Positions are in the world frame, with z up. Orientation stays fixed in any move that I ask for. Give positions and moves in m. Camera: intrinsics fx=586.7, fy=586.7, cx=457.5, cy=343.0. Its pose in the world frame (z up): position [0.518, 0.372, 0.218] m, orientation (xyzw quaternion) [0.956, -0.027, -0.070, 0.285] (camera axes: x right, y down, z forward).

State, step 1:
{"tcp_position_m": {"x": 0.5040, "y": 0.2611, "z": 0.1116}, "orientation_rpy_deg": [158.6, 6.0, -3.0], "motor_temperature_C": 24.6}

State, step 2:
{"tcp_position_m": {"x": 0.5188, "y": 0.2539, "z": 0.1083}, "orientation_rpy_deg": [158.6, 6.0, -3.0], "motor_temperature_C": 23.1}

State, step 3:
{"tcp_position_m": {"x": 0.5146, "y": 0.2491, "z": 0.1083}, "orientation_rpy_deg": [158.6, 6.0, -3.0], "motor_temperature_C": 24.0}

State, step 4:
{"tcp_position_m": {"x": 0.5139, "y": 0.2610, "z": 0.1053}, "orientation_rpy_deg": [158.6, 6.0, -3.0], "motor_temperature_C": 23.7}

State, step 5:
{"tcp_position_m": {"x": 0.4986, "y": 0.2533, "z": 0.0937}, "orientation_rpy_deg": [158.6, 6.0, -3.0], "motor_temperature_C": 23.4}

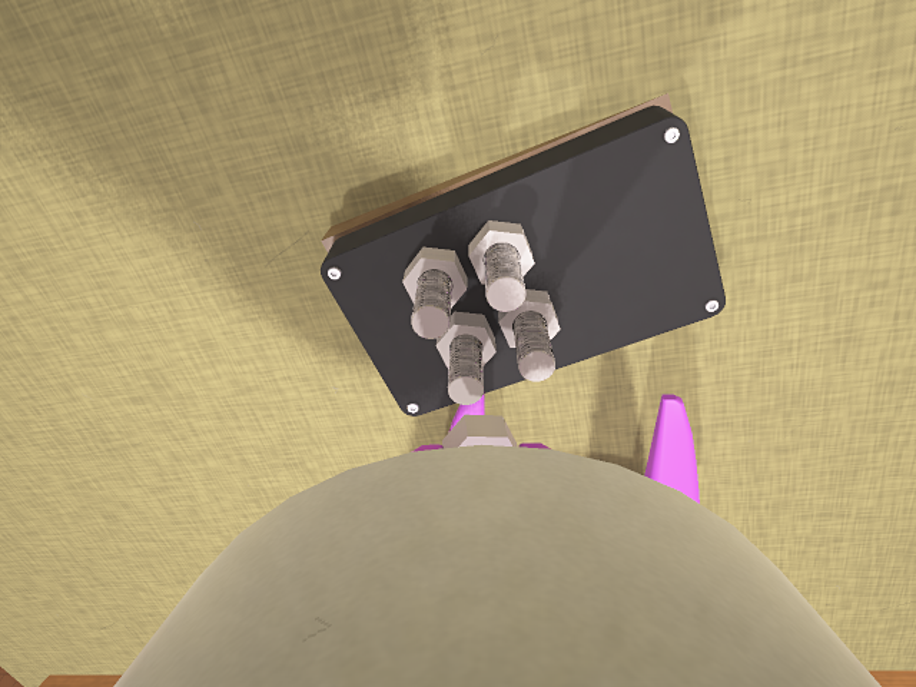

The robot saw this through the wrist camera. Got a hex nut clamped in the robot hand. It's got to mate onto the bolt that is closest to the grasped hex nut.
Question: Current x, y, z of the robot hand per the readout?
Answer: {"x": 0.4986, "y": 0.2533, "z": 0.0937}
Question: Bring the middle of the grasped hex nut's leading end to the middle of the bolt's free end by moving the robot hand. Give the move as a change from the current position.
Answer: {"x": -0.0063, "y": 0.0017, "z": -0.0214}
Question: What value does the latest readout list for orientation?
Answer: [158.6, 6.0, -3.0]
